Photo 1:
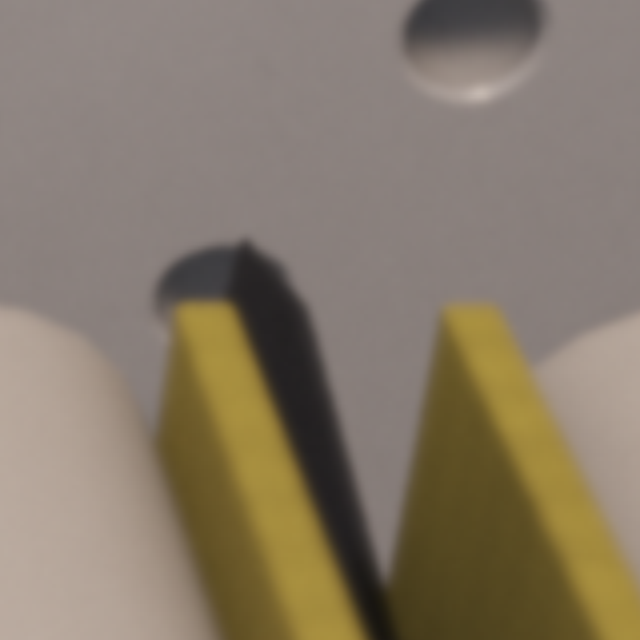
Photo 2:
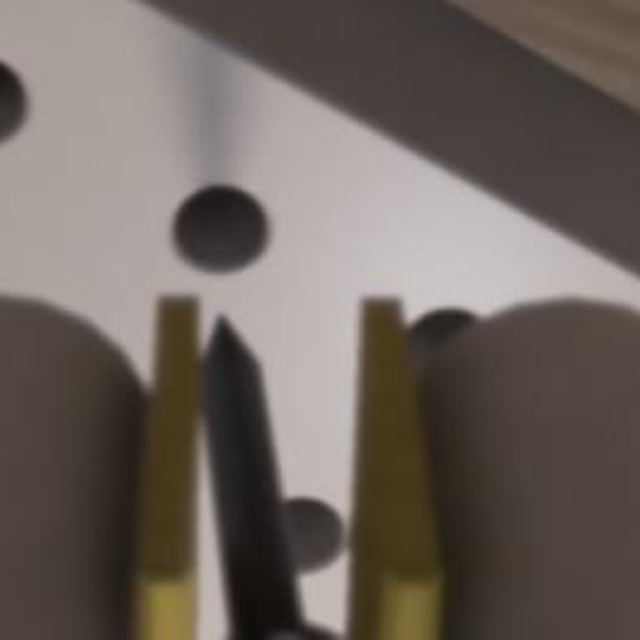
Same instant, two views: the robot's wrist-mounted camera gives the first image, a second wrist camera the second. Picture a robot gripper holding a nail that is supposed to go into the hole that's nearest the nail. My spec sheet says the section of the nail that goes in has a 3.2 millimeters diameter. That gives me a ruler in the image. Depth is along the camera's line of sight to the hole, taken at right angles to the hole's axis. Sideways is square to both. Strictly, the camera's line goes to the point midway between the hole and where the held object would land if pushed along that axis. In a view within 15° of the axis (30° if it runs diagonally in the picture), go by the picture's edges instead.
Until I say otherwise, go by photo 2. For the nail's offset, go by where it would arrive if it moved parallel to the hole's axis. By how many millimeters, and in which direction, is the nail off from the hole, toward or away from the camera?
4 mm away from the camera

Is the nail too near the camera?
No

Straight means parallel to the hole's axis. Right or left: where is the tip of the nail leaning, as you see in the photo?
left
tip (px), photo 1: (244, 244)
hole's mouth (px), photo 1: (222, 303)
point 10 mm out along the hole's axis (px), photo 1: (278, 473)
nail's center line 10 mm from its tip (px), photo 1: (287, 414)
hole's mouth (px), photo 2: (220, 228)
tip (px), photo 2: (221, 316)
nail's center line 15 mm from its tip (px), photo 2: (250, 514)
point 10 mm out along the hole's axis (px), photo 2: (226, 345)
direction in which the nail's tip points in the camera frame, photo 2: [-0.11, -0.38, 0.92]
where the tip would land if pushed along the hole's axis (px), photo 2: (220, 296)
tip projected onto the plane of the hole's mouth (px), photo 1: (235, 215)
